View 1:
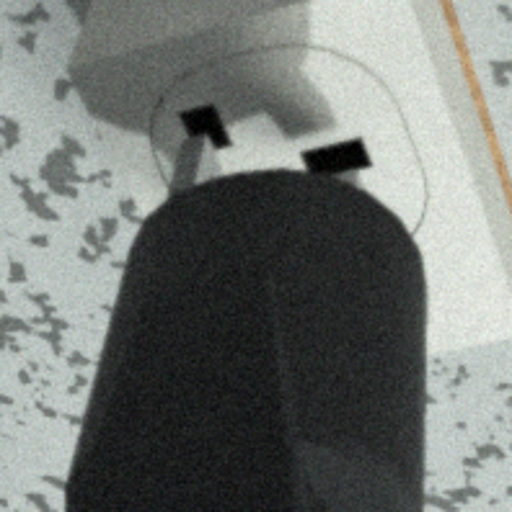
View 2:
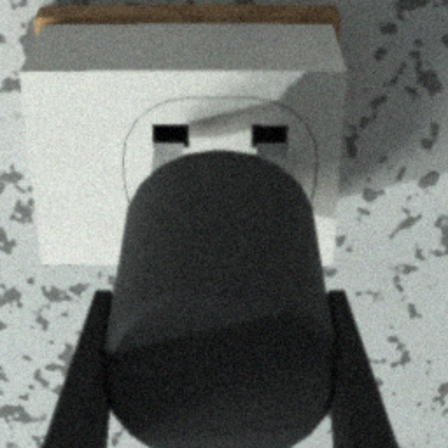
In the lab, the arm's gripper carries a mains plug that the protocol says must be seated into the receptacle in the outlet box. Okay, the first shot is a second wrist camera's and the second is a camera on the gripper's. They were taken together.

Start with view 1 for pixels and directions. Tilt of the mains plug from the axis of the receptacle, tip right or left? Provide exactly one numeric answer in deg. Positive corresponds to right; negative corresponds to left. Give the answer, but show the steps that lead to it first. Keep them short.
Tip at (288, 194)
20 mm back along its center line: (276, 283)
If it were straight, that would be at (277, 283)
The difference has a component of 1.6 px left
At about 7.29 px/mm, that's 1.6 / 7.29 = 0.2 mm
Its rear end leans asin(0.2 / 20) = 1° that way, so its tip points right
=> 1
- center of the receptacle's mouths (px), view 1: (289, 170)
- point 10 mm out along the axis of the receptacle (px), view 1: (284, 211)
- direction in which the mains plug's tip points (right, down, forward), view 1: [0.10, -0.58, 0.81]
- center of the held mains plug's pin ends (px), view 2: (220, 188)
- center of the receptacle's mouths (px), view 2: (220, 173)
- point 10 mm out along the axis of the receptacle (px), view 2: (220, 196)
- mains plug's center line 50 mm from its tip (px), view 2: (220, 333)
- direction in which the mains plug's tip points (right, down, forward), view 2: [0.00, -0.47, 0.88]
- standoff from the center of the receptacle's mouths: 6.1 mm
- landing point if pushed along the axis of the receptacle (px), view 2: (220, 174)
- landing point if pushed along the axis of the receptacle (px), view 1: (291, 170)
